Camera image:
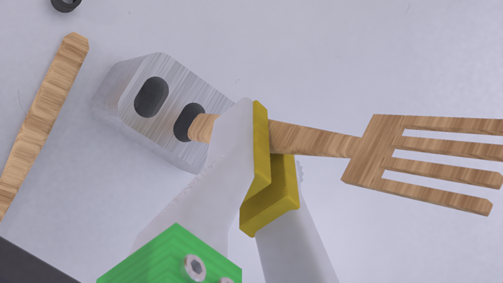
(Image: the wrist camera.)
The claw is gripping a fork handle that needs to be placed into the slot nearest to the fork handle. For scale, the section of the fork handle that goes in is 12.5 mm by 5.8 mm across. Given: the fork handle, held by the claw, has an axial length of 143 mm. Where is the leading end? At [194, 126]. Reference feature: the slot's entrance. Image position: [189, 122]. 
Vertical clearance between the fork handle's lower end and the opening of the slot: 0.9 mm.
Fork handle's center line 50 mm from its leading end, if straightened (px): [250, 133]
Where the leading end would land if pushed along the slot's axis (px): [193, 126]
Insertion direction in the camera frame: [-0.48, -0.07, 0.87]

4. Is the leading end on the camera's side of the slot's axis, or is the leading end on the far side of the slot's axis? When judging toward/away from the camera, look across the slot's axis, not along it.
Far side
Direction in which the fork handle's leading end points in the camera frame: [-0.48, -0.07, 0.87]
